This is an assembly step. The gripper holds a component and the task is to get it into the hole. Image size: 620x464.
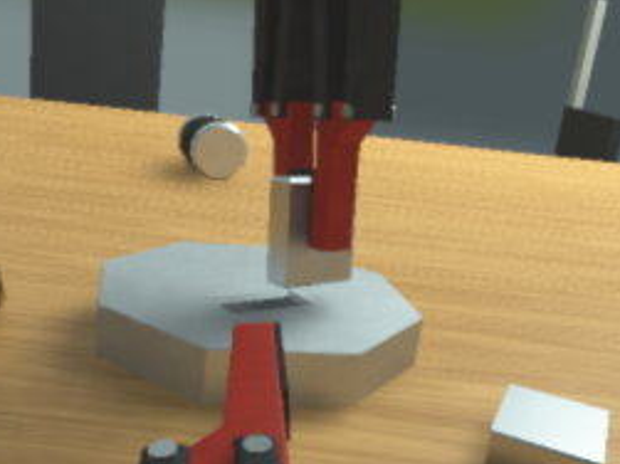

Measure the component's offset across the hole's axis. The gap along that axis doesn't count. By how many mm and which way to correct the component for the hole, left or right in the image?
16.5 mm left

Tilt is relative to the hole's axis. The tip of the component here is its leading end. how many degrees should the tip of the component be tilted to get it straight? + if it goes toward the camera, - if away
-6.0°

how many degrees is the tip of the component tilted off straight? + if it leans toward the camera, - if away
+6.0°

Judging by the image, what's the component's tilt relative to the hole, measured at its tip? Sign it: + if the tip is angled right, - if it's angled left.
4.3°
